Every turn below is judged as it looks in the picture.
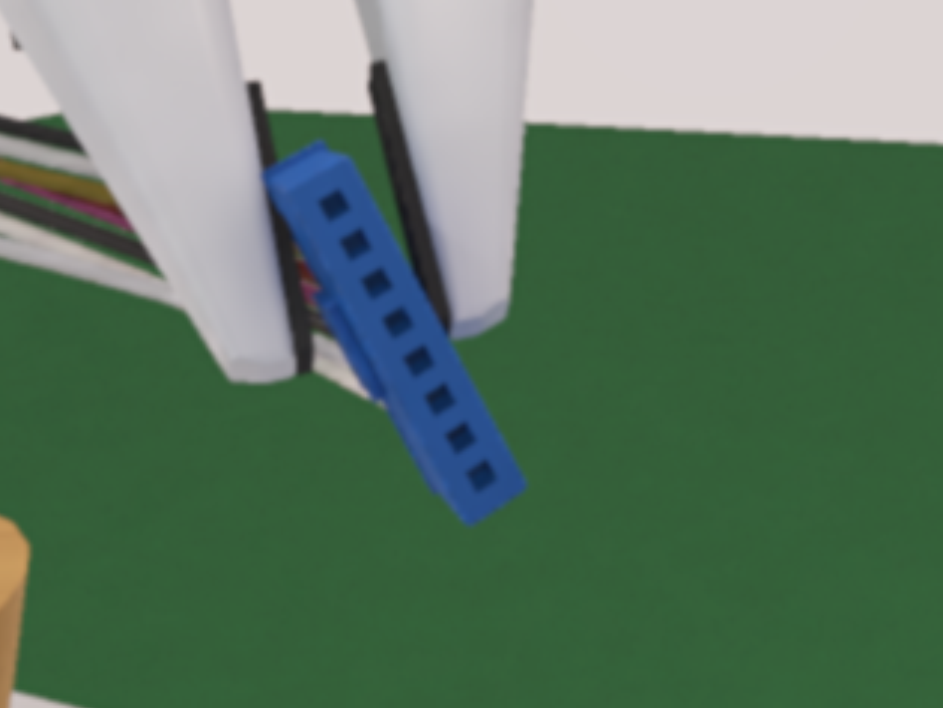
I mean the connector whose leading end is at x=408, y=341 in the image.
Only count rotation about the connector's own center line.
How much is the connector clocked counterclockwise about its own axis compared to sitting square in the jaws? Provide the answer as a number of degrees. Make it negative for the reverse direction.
20
